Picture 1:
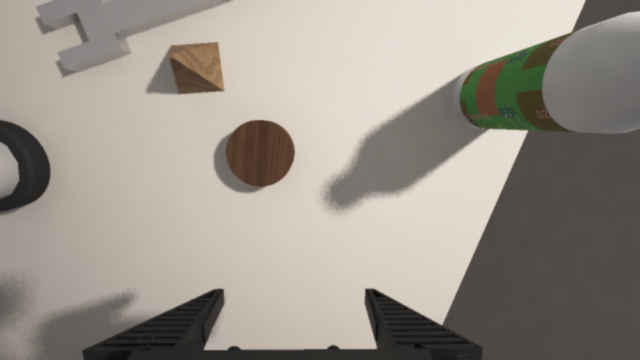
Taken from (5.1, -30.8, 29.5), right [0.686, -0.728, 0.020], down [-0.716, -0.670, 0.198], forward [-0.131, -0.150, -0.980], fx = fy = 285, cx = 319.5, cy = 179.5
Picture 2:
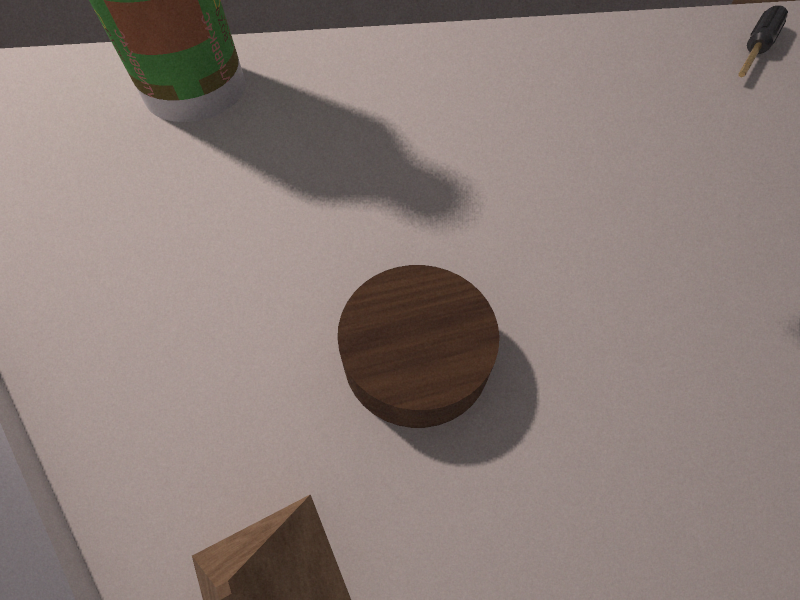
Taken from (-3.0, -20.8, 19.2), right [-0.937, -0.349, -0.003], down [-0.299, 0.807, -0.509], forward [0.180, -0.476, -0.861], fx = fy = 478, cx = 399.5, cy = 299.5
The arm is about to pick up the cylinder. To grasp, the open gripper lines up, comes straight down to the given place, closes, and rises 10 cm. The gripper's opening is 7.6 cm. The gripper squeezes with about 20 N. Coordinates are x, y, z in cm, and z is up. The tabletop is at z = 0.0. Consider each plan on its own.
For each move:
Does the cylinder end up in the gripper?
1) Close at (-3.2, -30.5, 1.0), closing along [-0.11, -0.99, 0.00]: No.
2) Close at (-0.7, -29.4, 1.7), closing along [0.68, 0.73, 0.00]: Yes.
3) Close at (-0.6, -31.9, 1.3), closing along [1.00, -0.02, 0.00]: No.
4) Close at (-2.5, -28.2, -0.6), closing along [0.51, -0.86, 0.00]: No.
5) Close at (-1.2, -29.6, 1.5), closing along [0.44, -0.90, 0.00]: Yes.
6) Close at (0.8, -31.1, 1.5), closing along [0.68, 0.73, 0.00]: No.
